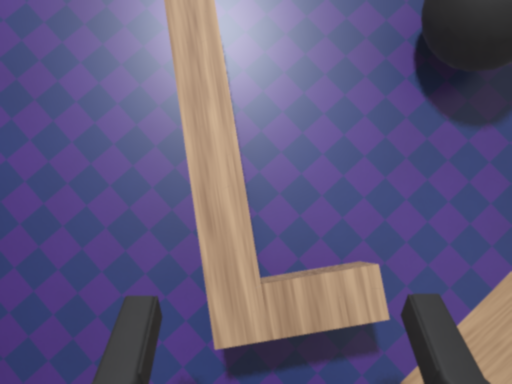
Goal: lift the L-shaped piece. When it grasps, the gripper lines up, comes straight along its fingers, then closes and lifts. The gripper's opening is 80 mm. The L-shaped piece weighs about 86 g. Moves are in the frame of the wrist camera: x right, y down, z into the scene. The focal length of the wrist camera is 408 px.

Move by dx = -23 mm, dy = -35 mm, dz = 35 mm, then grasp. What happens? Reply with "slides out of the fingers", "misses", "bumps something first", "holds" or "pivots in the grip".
misses

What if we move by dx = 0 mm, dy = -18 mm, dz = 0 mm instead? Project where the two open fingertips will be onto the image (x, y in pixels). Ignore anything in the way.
(160, 250) and (403, 248)

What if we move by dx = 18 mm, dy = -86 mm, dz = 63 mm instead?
(227, 91) and (393, 91)

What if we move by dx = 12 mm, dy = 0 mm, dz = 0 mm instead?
(197, 306) and (441, 304)

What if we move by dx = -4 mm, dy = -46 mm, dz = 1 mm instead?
(149, 166) and (391, 166)
